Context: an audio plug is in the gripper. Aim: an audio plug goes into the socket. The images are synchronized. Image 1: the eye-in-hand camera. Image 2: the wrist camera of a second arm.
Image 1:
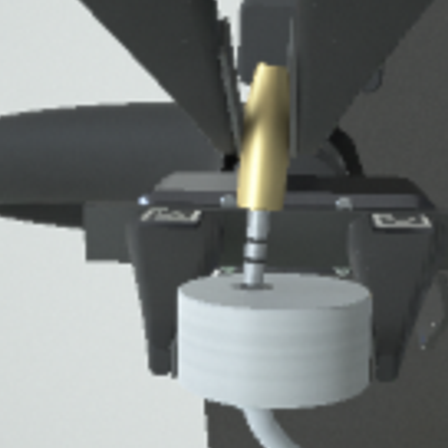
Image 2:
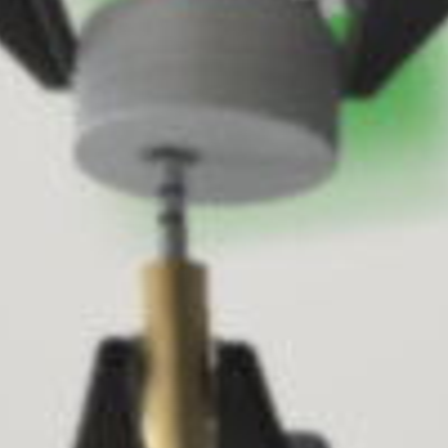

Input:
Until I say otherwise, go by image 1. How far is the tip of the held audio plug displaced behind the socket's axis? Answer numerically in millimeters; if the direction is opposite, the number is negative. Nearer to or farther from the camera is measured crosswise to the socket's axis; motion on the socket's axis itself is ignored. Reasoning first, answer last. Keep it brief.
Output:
Image 1: tip at (252, 285), socket at (251, 286)
Image 2: tip at (170, 158), socket at (169, 156)
Let g be the gap along the axis, d the offset away from image 1's camera, and s the offset to the right in image 1
s ≈ 0.2 mm
In image 1 it looks 0.2 mm out along the axis: 0.98 g + 0.19 d = 0.2
In image 2 it looks 0.2 mm out along the axis: 0.93 g - 0.36 d - 0.05 s = 0.2
Solving: g = 0.2 mm, d = 0.0 mm
Answer: 0.0
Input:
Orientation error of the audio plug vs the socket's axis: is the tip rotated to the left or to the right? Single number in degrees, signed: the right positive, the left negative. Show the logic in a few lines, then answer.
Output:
Tip at (252, 285)
30 mm back along its center line: (268, 115)
If it were straight, that would be at (255, 114)
The difference has a component of 13.0 px to the right
At about 5.77 px/mm, that's 13.0 / 5.77 = 2.3 mm
Its rear end leans asin(2.3 / 30) = 4° that way, so its tip points to the left
Answer: -4
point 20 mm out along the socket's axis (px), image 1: (253, 173)
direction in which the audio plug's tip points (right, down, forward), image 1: [-0.10, 0.99, 0.05]
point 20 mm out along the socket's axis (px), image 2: (160, 315)
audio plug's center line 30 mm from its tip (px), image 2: (177, 401)
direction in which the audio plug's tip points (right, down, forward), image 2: [-0.04, -0.91, 0.41]
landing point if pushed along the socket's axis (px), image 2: (170, 156)
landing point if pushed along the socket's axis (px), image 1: (252, 286)
